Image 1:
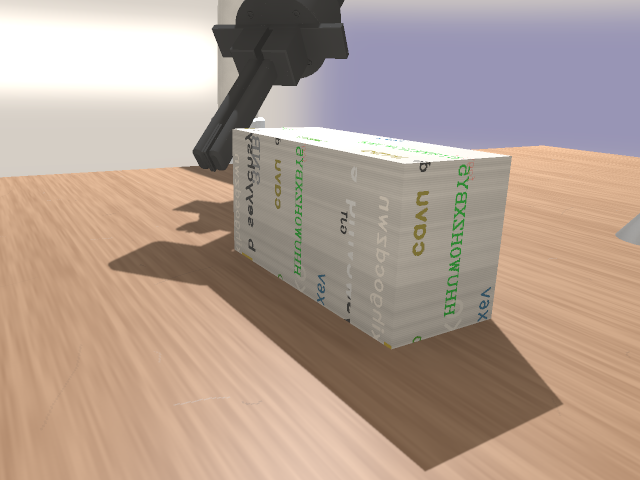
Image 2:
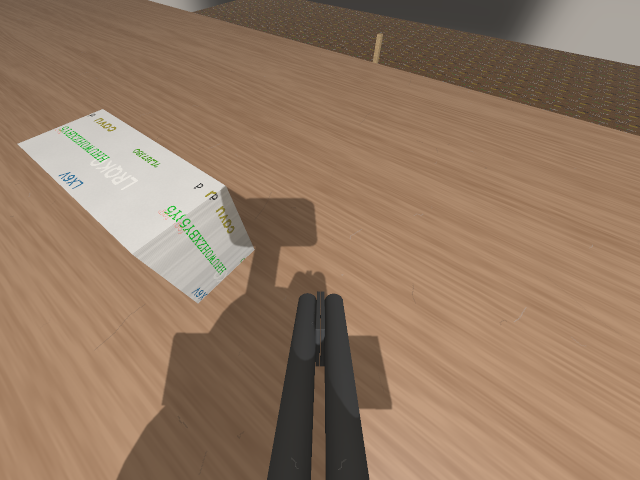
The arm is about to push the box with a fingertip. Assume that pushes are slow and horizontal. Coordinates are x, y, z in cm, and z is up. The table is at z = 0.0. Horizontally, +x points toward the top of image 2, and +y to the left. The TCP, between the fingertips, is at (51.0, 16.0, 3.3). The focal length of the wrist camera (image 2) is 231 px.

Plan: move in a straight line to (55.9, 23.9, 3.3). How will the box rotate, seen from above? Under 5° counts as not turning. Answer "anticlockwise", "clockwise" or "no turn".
no turn

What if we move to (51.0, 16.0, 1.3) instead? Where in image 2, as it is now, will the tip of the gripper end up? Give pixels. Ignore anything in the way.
(320, 318)

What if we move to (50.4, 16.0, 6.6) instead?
(321, 293)

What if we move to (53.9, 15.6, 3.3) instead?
(328, 250)

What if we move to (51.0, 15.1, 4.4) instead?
(343, 297)
